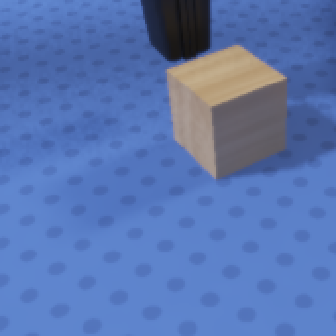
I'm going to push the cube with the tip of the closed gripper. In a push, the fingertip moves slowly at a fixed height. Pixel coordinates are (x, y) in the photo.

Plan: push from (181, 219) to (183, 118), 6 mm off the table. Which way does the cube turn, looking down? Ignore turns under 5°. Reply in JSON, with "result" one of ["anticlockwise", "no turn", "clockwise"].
{"result": "clockwise"}
